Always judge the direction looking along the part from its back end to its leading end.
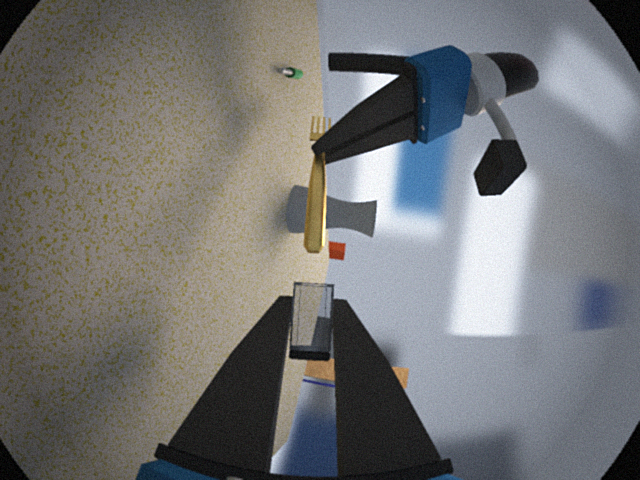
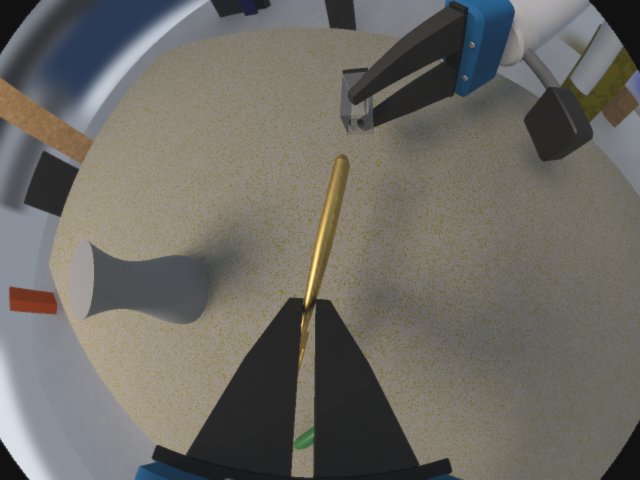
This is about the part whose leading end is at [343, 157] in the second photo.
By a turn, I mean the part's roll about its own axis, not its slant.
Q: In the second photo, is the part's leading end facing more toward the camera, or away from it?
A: away
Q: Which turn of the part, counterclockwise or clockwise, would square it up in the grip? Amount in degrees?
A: clockwise, 24 degrees
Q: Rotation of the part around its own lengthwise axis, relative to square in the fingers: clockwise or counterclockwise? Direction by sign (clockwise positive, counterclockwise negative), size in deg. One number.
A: -24
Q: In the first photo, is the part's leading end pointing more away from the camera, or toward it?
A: toward
